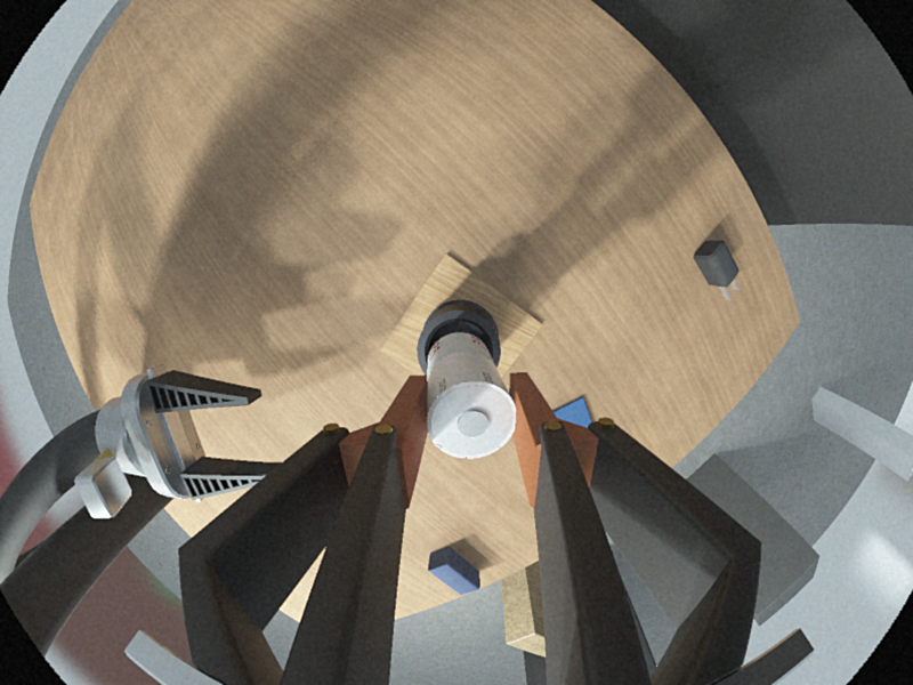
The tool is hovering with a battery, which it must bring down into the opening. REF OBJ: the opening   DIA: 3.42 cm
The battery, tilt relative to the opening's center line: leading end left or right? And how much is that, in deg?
Left, 7°

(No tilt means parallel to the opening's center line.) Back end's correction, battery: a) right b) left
b

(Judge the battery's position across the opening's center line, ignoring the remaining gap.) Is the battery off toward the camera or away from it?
away

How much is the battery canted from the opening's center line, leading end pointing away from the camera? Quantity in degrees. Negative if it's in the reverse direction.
-4

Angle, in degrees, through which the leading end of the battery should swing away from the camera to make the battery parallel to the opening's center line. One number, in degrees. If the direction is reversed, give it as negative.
4

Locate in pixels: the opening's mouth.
(458, 352)

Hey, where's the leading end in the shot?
(458, 362)

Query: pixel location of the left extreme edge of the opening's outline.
(428, 349)

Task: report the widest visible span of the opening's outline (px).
62 px

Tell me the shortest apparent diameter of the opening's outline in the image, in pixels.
59 px

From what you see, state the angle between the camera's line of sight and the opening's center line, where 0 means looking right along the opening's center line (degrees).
15°

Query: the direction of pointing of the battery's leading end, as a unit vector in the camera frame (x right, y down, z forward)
[-0.07, -0.30, 0.95]

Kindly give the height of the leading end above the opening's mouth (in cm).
0.82 cm

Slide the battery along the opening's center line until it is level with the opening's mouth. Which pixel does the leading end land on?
(459, 358)

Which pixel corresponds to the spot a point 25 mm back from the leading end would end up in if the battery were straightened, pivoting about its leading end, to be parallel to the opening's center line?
(457, 378)
